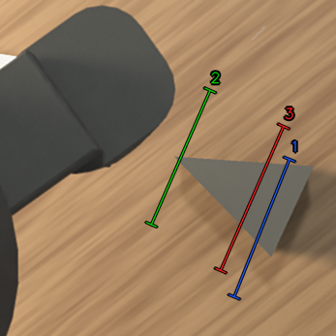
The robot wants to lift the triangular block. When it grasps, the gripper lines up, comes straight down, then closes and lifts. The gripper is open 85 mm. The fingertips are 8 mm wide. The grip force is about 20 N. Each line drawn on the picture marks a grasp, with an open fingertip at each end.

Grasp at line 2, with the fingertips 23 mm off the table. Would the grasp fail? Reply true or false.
false
